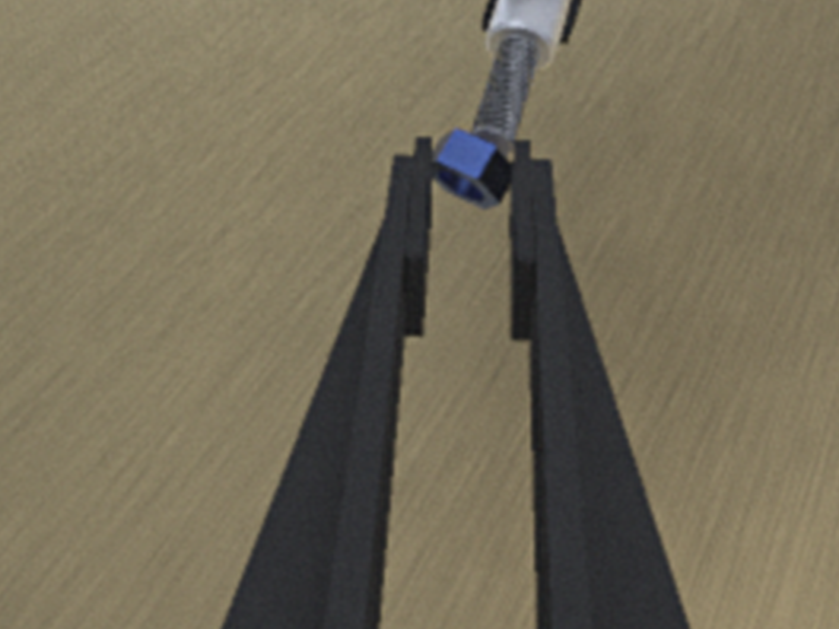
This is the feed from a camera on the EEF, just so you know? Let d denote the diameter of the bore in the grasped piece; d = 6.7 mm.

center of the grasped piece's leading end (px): x=480, y=152
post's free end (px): x=490, y=145
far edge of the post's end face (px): x=486, y=158
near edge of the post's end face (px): x=494, y=131
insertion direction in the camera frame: [0.25, -0.72, 0.65]
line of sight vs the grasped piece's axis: 70°
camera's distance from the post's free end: 14.0 cm
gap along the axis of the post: 2.8 mm
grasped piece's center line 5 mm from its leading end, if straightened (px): x=470, y=183
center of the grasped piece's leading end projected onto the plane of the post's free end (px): x=485, y=135
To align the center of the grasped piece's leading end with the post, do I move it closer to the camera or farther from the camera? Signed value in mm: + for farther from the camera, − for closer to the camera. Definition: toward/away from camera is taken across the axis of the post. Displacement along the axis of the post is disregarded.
1.5
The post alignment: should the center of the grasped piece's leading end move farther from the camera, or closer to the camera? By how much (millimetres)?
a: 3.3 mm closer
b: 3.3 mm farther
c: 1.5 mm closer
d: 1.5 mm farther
d
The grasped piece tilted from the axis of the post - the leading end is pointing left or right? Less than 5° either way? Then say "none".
right
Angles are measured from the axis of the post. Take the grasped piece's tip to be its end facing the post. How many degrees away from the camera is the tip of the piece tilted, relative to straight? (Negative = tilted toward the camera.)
-17°
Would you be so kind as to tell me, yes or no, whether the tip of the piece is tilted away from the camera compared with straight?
No
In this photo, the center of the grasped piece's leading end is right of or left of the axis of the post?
left
